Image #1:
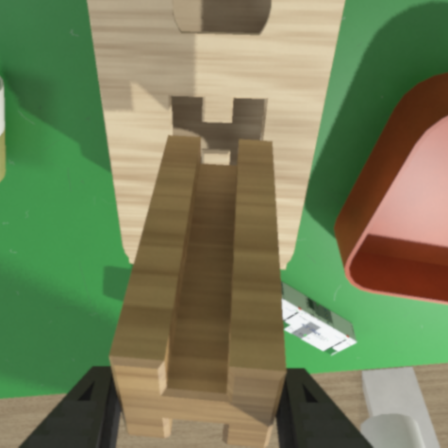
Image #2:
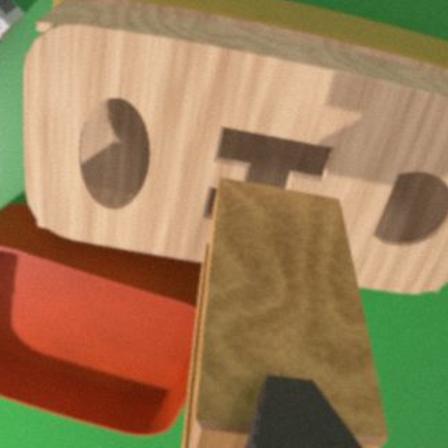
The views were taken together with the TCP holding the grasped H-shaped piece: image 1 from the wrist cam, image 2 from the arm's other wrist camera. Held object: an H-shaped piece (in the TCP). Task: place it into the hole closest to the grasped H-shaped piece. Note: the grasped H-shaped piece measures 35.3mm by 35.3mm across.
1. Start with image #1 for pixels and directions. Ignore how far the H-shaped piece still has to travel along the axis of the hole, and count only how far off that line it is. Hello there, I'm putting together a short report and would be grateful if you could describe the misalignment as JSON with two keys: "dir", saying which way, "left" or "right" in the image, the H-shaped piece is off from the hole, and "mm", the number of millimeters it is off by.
{"dir": "right", "mm": 1.1}

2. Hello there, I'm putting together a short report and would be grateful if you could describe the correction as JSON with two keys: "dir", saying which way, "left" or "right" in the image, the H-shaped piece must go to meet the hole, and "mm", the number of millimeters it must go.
{"dir": "left", "mm": 1.1}

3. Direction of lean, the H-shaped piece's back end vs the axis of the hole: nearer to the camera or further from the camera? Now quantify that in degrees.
0°

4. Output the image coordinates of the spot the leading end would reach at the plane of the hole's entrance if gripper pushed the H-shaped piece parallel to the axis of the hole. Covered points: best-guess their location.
(219, 137)

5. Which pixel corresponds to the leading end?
(218, 176)

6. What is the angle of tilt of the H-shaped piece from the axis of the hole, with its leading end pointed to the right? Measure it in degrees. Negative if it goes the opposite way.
+3

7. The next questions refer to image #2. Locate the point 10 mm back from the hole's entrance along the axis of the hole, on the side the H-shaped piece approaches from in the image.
(266, 201)

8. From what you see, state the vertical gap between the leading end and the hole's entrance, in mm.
25.7 mm

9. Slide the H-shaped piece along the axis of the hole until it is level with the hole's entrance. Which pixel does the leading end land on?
(266, 186)

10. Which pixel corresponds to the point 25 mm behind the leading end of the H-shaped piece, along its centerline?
(268, 288)

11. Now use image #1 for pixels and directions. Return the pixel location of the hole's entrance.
(216, 138)

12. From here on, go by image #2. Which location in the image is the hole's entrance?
(266, 184)

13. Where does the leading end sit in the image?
(267, 234)

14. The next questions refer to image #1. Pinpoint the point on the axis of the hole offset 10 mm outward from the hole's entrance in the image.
(216, 152)

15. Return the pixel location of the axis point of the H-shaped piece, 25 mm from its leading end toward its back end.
(213, 225)
